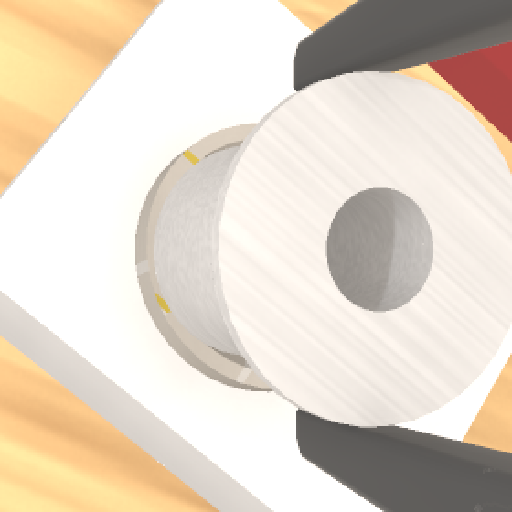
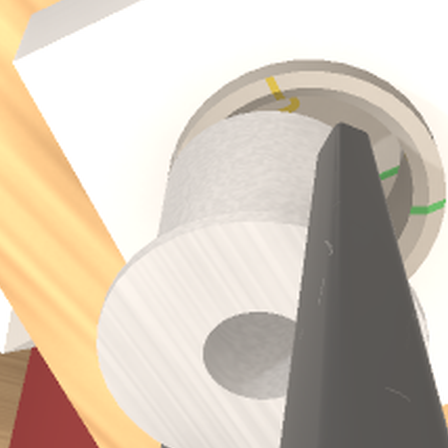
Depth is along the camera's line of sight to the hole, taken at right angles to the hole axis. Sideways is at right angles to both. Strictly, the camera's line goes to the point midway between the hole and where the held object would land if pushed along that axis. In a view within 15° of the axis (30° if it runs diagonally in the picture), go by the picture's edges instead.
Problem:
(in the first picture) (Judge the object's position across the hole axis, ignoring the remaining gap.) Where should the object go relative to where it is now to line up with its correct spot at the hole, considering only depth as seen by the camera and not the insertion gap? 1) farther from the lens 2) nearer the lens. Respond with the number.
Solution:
1

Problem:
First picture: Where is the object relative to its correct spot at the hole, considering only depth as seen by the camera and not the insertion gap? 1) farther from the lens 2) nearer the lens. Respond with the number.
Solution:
2

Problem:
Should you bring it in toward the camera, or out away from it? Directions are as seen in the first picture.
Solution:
Out away from it

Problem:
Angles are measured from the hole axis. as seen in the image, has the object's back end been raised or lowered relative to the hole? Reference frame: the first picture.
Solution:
it's been lowered.
